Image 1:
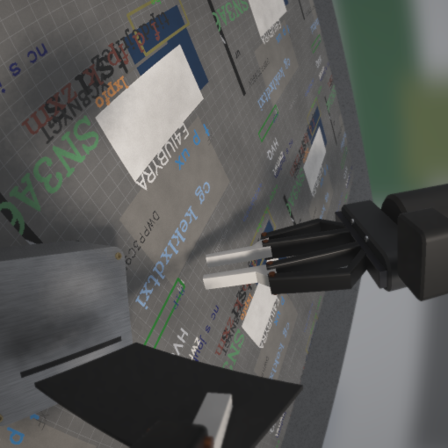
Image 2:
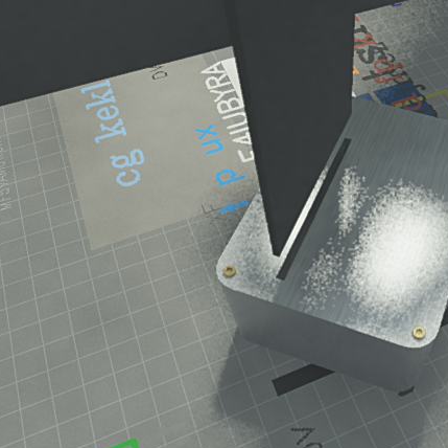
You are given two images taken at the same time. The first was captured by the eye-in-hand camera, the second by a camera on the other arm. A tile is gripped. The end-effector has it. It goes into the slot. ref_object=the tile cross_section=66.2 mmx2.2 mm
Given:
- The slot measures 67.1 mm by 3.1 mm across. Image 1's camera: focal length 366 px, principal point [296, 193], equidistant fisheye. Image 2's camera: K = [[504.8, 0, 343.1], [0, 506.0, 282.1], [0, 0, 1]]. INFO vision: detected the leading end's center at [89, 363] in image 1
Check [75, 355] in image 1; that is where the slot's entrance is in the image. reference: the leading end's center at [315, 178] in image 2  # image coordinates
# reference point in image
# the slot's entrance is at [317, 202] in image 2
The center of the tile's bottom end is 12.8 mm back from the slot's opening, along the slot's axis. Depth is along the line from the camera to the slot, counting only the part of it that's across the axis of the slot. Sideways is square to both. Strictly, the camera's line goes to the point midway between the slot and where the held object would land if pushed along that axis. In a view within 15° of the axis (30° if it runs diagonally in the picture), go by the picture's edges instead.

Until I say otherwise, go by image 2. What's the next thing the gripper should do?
It's lined up and straight, so slide it straight in.

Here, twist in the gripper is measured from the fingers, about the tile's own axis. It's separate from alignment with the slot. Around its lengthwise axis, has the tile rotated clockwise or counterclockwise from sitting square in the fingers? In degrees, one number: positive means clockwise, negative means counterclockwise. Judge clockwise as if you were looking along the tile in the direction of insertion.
0

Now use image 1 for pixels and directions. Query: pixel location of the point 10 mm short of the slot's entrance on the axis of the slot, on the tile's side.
[86, 361]

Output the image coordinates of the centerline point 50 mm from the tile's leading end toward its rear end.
[165, 395]

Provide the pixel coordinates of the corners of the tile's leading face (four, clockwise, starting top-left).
[35, 382], [135, 342], [135, 346], [36, 386]

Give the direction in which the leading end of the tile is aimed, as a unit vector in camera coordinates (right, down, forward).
[-0.93, 0.01, 0.37]

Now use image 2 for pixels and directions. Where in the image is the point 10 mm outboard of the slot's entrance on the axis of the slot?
[316, 183]

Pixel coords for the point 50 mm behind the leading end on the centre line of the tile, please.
[309, 41]

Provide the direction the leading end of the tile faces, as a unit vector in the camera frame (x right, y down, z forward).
[-0.01, 0.50, 0.87]

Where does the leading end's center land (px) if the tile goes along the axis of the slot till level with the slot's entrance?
[317, 202]

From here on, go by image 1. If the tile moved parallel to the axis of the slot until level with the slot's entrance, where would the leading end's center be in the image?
[75, 355]
